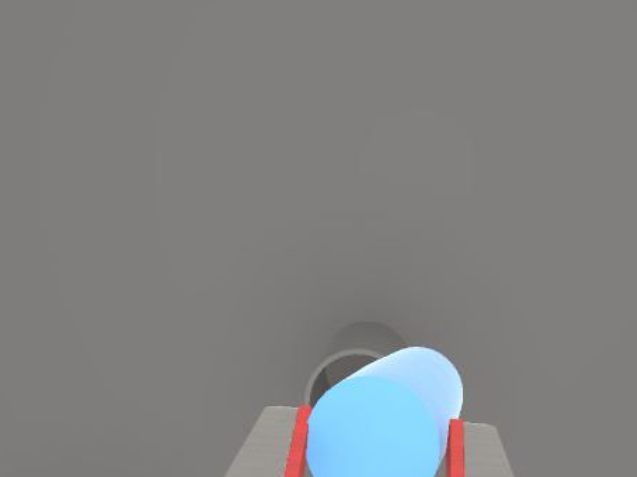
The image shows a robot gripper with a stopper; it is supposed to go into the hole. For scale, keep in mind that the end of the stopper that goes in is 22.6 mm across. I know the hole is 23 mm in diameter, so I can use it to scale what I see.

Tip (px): (418, 392)
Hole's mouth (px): (357, 402)
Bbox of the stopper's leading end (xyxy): [373, 347, 462, 438]
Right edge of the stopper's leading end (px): (463, 394)
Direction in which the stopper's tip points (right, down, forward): [0.18, 0.02, 0.98]
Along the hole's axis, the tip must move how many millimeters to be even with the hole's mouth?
Unclear from nearly end-on: roughly 4 to 31 mm. A side view would settle it.
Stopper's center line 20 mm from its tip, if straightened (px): (418, 415)
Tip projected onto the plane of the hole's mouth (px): (417, 367)
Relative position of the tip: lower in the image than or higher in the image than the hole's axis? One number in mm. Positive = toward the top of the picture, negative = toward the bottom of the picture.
+8.2
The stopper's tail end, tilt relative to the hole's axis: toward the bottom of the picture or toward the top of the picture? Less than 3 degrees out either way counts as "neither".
neither
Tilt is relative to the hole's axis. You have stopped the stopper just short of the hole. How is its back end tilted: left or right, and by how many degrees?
Left, 11°
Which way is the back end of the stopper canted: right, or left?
It's canted left.
